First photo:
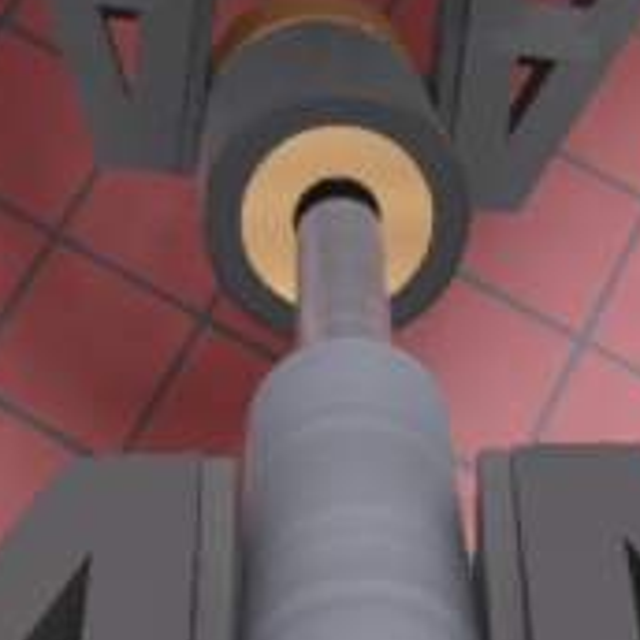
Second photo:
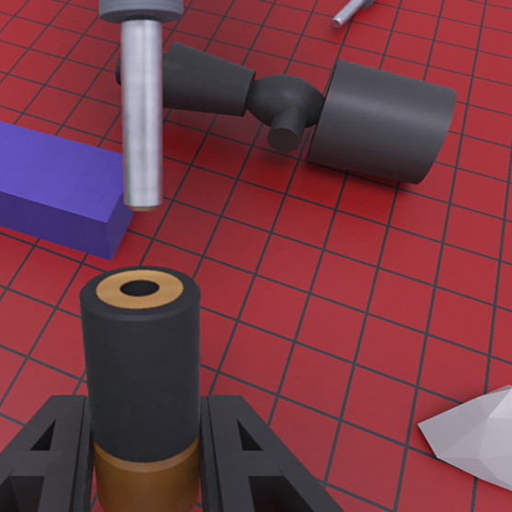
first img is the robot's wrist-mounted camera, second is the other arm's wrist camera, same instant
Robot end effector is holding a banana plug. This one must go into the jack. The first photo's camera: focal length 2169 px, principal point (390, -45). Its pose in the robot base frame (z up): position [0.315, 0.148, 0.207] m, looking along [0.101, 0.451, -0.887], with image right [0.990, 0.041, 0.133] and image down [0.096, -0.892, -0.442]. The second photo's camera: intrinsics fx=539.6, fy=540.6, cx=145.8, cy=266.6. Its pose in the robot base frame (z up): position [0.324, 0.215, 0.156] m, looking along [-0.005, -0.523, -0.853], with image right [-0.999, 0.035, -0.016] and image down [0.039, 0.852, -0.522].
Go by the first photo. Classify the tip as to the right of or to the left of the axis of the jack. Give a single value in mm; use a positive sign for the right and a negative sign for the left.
0.0
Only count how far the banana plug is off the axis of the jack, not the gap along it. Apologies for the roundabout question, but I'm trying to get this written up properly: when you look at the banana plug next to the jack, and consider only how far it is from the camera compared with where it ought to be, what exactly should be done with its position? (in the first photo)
Move it farther from the camera
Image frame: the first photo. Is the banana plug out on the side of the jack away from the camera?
No
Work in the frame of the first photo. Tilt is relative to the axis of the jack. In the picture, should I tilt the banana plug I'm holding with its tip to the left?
Yes
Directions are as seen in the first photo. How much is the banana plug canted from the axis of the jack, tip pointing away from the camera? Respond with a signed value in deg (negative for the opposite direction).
-8
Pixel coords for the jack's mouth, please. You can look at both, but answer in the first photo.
(337, 219)
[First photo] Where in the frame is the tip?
(339, 232)
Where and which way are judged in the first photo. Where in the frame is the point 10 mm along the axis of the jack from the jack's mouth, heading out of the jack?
(350, 278)
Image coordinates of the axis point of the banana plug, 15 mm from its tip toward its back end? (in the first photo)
(346, 390)
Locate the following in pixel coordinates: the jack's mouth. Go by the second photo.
(139, 288)
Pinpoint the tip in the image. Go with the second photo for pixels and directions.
(143, 208)
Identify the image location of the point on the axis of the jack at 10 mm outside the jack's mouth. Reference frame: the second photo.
(136, 202)
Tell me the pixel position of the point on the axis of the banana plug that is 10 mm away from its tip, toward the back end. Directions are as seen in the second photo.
(142, 106)
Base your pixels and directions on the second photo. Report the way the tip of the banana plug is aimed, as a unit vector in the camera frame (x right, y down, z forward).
[0.01, 0.97, 0.25]
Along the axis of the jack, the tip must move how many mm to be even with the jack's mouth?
9.9 mm
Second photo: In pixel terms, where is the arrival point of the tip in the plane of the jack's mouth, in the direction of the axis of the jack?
(146, 296)
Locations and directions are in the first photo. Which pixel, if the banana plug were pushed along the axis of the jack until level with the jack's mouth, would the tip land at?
(327, 178)
